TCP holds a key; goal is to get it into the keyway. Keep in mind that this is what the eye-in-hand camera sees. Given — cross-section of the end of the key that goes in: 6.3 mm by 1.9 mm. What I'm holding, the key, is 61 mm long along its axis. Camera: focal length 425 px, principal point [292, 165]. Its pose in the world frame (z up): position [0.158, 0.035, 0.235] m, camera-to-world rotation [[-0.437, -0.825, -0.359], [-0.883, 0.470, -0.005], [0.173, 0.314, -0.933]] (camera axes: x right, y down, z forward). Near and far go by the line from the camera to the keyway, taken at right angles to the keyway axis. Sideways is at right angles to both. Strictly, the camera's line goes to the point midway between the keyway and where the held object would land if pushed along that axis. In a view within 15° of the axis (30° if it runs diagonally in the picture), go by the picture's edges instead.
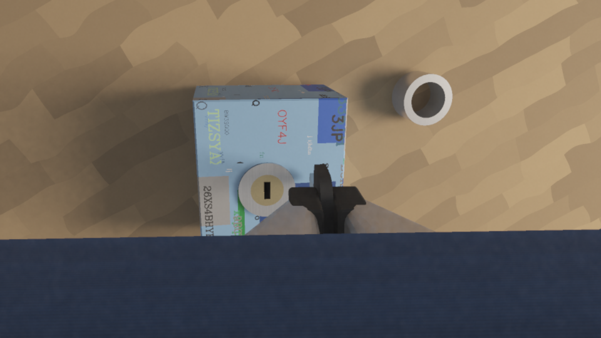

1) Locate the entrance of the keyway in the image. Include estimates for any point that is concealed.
[267, 190]
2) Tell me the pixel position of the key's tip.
[311, 179]
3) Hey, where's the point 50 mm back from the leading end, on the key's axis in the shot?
[323, 225]
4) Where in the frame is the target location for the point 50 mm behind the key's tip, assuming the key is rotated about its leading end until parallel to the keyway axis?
[353, 246]
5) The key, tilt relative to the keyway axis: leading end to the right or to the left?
Right
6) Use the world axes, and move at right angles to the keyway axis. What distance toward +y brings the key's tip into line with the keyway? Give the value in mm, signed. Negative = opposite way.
16
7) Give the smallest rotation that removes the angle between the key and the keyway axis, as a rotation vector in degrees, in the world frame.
[5, -10, 0]
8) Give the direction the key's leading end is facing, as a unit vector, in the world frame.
[-0.18, -0.09, -0.98]
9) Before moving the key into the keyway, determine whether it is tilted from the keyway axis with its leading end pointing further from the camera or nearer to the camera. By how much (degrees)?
Further, 10 degrees
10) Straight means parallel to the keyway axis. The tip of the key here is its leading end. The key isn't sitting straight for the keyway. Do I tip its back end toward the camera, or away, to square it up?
Away
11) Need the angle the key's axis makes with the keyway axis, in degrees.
12 degrees
